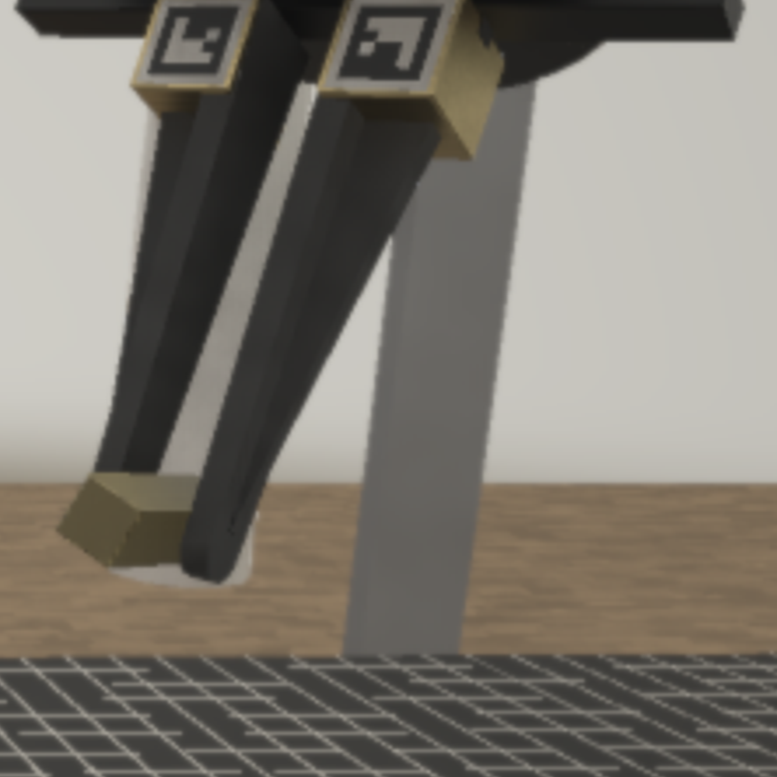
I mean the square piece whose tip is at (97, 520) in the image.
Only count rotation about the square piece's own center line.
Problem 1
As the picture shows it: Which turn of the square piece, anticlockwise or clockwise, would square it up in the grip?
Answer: anticlockwise
